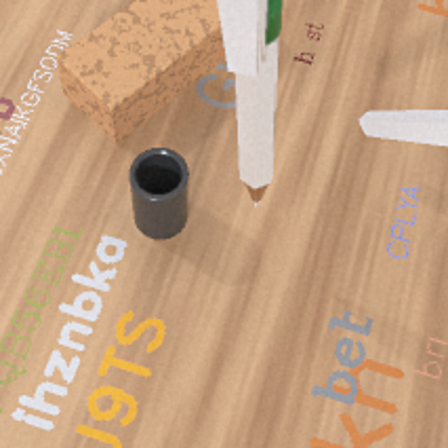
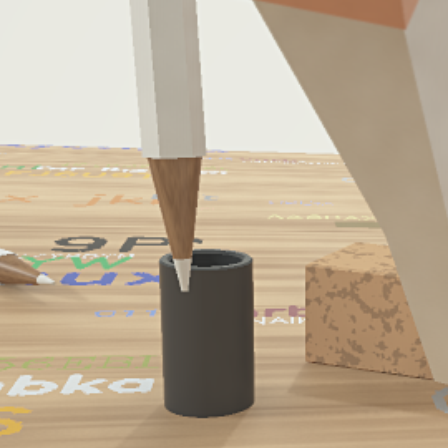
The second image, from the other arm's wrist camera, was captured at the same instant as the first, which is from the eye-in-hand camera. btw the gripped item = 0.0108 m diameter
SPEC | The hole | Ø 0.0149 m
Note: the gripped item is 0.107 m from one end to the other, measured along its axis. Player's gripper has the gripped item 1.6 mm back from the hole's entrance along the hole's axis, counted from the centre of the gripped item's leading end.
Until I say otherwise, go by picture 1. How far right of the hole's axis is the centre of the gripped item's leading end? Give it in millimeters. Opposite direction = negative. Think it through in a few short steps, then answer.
Leading end at x=256, y=205, hole at x=159, y=173
Gap along the axis ≈ 1.6 mm
Pushed straight in, it lands at x=256, y=207
Its miss has a component of 99.3 px right
Scale that way ≈ 3.09 px/mm
Offset = 99.3 / 3.09 = 32.1 mm
=> 32.1
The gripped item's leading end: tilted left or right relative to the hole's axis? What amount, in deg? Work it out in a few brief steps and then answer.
Leading end at x=256, y=205
50 mm back along its center line: x=256, y=130
If it were straight, that would be at x=271, y=126
The difference has a component of 14.8 px left
At about 3.73 px/mm, that's 14.8 / 3.73 = 4.0 mm
Its rear end leans asin(4.0 / 50) = 5° that way, so its leading end points right
=> right, 5 degrees
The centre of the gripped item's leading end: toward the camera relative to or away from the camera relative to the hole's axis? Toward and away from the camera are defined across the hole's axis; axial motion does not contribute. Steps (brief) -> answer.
Picture 1: leading end at x=256, y=205, hole at x=159, y=173
Picture 2: leading end at x=184, y=290, hole at x=206, y=258
Let g be the gap along the axis, d the offset away from picture 1's camera, and s the offset to the right in picture 1
s ≈ 32.1 mm
In picture 1 it looks -11.9 mm out along the axis: 0.45 g + 0.88 d - 0.12 s = -11.9
In picture 2 it looks -5.9 mm out along the axis: 0.97 g + 0.04 d - 0.22 s = -5.9
Solving: g = 1.6 mm, d = -10.0 mm
=> toward
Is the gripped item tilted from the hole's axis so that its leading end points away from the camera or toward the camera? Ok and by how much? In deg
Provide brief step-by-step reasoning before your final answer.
If it were straight, the gripped item would be seen about 25° from end-on
It's seen about 23° from end-on
Its rear end leans 25 - 23 = 2° toward the camera, so its leading end points away from the camera
=> away, 2 degrees
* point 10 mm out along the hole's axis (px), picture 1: x=158, y=158
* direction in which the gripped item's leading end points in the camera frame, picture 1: [0.00, 0.49, 0.87]
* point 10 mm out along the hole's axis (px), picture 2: x=205, y=212
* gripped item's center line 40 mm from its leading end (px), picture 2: x=167, y=64
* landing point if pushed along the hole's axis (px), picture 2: x=185, y=299
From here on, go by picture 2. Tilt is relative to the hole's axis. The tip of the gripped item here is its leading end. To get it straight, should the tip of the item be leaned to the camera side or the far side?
Lean it 4° to the far side.
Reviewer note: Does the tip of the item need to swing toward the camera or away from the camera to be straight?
The tip needs to swing 4° away from the camera.
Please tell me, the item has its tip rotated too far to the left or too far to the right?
Too far to the right.
